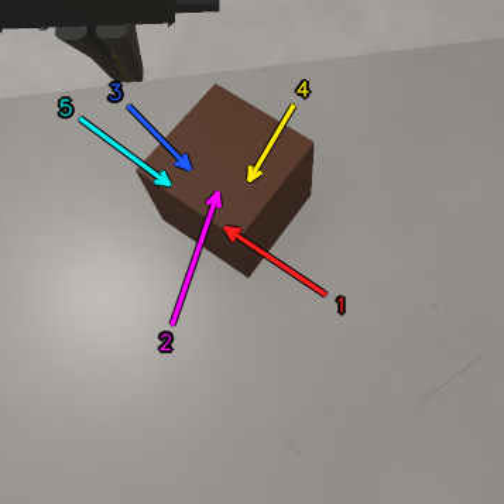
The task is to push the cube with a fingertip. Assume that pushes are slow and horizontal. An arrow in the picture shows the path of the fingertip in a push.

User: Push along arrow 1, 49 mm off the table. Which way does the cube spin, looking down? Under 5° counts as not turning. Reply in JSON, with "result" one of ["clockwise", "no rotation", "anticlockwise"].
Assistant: {"result": "clockwise"}

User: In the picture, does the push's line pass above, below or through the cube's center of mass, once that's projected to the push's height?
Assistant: Below it

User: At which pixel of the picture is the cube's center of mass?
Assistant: (232, 183)

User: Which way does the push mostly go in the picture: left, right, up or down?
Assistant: left
